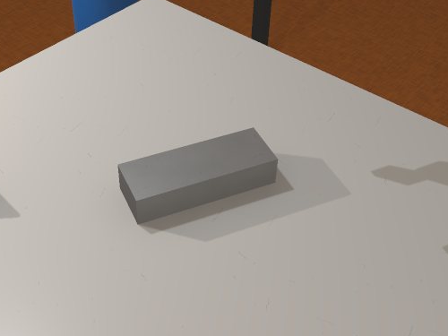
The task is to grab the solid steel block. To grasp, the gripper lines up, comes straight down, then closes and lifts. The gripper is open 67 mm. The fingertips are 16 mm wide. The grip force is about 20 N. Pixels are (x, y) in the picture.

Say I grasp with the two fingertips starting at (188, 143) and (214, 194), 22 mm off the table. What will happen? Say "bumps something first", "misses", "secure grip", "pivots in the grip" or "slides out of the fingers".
secure grip
